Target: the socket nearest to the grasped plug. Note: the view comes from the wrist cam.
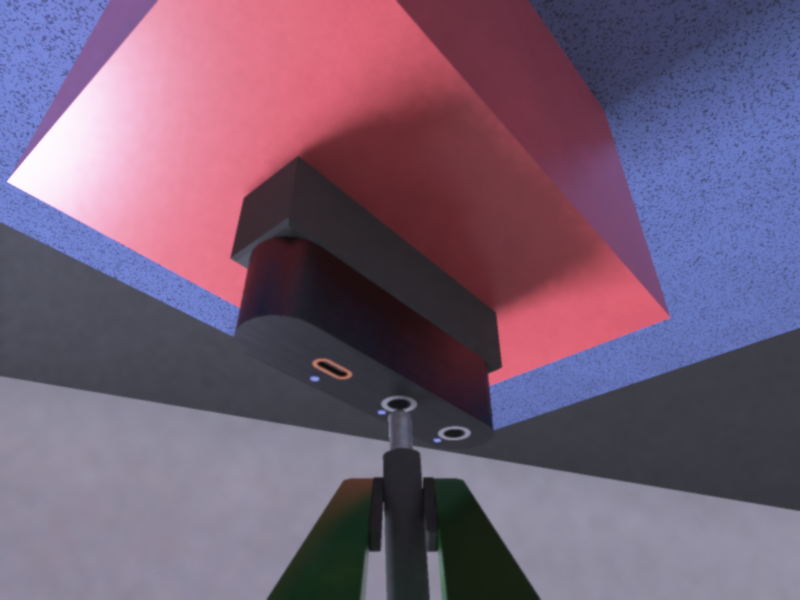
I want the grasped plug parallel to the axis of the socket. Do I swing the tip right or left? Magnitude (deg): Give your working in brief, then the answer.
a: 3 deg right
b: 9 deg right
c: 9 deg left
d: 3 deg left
Tip at (399, 413)
30 mm back along its center line: (405, 539)
If it were straight, that would be at (399, 539)
The difference has a component of 6.3 px right
At about 4.63 px/mm, that's 6.3 / 4.63 = 1.4 mm
Its rear end leans asin(1.4 / 30) = 3° that way, so its tip points left
Answer: a
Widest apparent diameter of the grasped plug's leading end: 16 px
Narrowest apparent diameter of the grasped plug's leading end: 7 px
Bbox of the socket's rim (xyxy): [387, 398, 411, 409]
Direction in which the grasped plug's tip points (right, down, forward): [-0.05, -0.81, 0.59]
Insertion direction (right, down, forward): [0.00, -0.81, 0.59]
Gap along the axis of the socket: 2.4 mm
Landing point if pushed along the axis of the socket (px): (399, 404)
